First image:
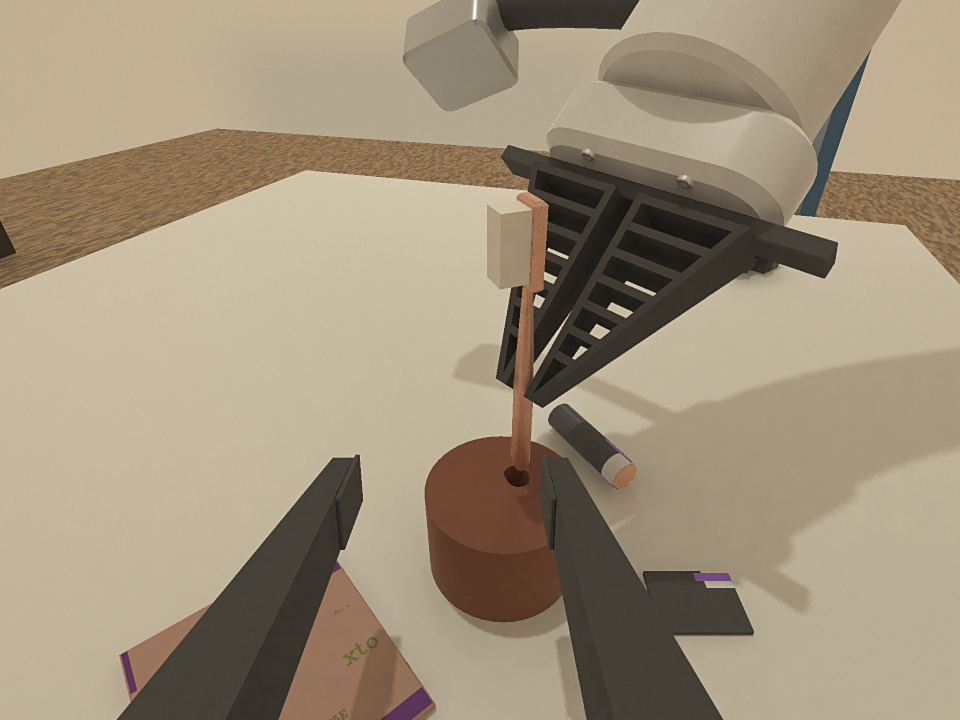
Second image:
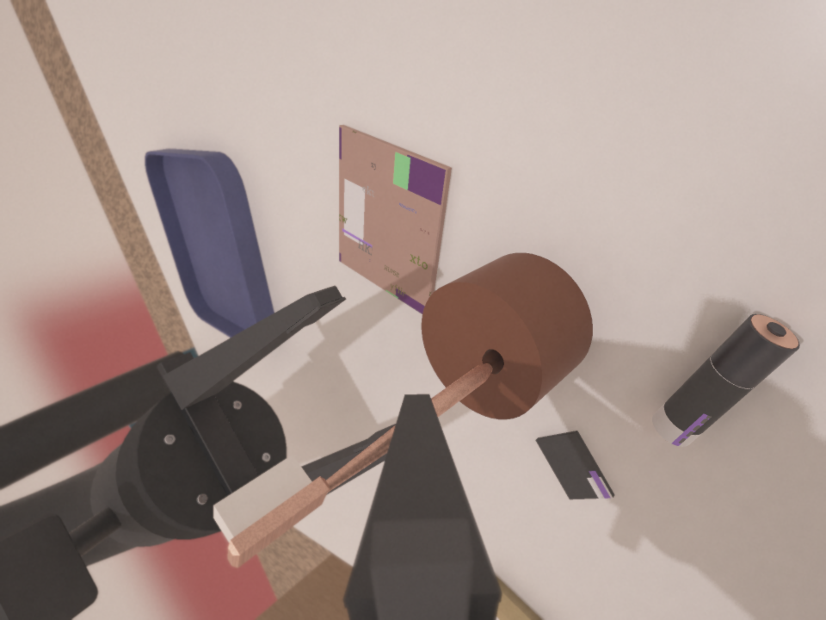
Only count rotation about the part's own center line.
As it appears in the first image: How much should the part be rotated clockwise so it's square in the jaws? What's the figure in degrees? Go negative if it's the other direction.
-23
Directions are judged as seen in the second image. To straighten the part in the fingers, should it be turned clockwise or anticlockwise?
Anticlockwise
